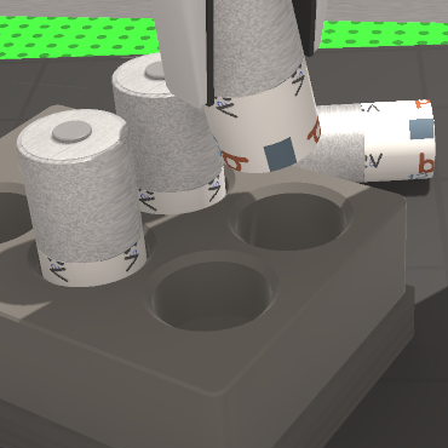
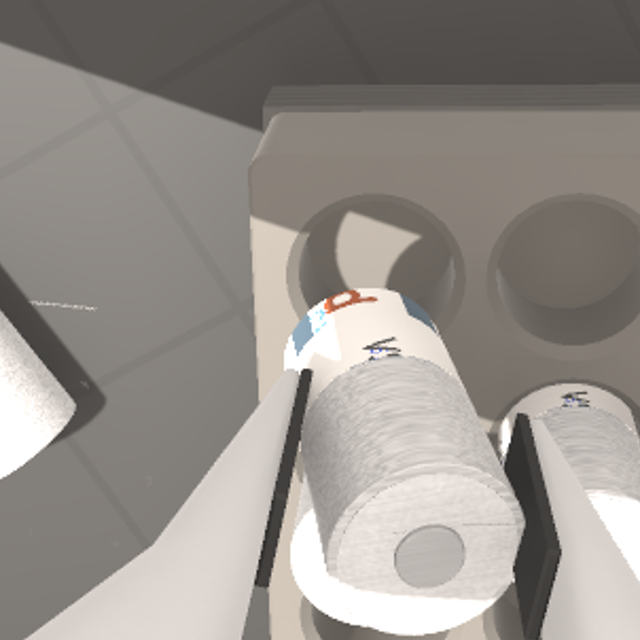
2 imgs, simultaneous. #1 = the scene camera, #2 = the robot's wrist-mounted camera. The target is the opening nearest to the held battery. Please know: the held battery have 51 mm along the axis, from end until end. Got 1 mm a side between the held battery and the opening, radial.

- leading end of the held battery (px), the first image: (269, 139)
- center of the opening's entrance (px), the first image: (290, 215)
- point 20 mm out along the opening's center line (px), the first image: (286, 145)
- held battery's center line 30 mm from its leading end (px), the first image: (241, 36)
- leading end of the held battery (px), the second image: (362, 358)
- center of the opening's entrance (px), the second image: (375, 278)
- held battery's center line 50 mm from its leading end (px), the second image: (428, 553)
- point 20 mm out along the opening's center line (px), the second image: (370, 327)
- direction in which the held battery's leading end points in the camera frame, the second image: [-0.20, -0.34, 0.92]
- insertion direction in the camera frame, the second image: [0.03, -0.29, 0.96]
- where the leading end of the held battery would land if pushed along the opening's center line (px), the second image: (368, 309)
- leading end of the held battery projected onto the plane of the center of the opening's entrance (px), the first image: (273, 206)
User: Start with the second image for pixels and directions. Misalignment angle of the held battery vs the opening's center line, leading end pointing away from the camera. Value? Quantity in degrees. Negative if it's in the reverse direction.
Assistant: -1
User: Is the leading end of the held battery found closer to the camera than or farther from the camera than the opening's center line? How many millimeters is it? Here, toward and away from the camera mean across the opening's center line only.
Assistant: farther, 6.0 mm
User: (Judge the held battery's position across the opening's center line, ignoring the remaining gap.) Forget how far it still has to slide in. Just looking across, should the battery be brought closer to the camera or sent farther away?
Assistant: closer
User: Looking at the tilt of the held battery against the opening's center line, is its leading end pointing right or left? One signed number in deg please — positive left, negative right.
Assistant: 13
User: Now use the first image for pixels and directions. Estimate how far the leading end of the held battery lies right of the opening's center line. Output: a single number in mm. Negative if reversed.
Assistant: -4.2
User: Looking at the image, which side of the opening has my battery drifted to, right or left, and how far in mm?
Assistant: Left, 4.2 mm
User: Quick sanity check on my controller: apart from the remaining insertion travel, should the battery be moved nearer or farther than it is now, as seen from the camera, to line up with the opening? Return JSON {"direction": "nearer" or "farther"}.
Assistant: {"direction": "nearer"}
